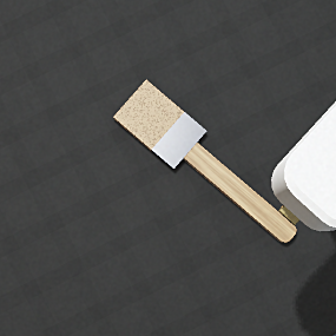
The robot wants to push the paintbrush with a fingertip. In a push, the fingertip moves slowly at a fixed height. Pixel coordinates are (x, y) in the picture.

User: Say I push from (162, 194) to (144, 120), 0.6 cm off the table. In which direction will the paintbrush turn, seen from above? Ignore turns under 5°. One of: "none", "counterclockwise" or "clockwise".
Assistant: clockwise
